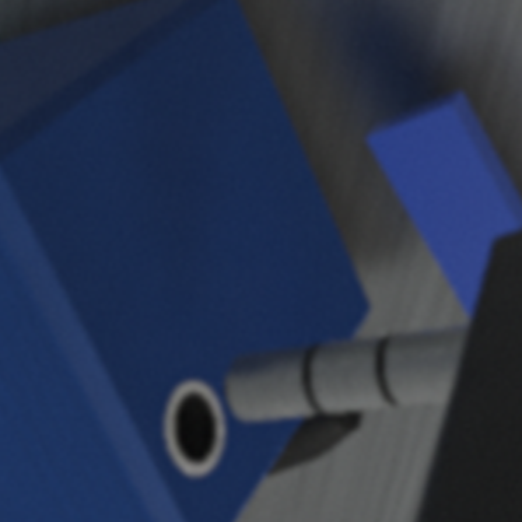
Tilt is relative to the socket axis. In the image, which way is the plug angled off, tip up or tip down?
Tip up
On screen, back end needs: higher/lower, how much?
Higher, 2°
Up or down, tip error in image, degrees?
Up 2°
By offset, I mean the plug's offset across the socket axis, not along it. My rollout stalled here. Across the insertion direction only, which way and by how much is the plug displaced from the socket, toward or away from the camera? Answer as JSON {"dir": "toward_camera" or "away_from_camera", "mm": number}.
{"dir": "toward_camera", "mm": 1.9}
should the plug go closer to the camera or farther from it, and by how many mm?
farther from the camera, 1.9 mm
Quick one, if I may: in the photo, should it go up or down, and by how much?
Down, 3.1 mm
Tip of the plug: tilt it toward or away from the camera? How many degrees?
Away, 2°
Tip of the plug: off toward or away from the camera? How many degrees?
Toward, 2°
